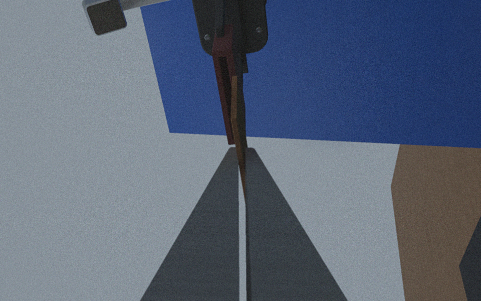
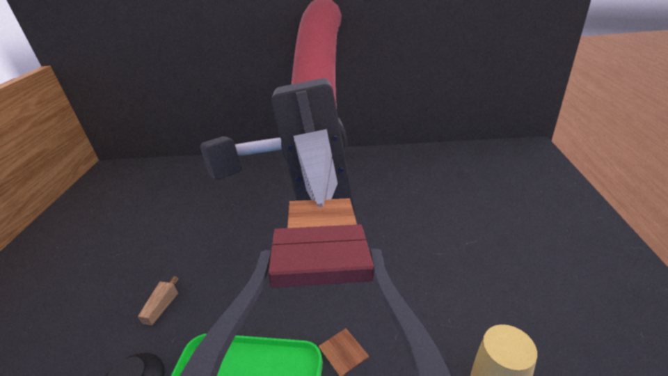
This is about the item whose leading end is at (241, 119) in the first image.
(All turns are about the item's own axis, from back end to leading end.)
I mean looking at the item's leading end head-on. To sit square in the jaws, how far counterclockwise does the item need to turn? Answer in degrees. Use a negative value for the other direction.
10
